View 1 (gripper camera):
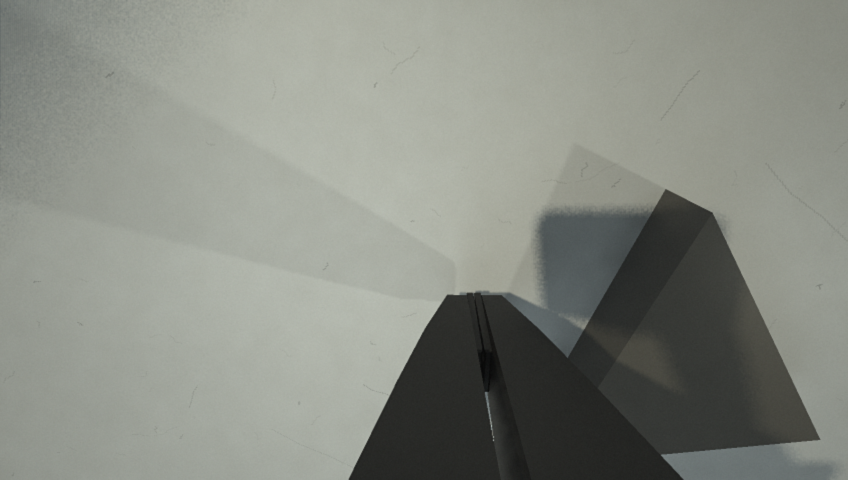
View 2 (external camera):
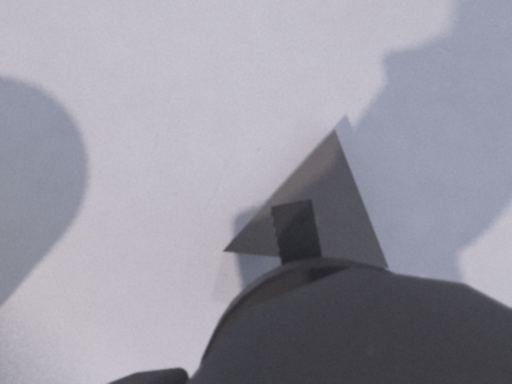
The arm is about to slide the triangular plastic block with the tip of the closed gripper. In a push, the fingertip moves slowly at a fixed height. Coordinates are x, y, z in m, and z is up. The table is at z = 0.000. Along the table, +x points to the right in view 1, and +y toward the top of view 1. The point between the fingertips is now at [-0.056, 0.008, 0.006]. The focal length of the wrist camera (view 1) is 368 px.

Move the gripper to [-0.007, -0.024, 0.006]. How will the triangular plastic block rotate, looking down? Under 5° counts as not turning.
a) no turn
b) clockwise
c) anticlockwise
c
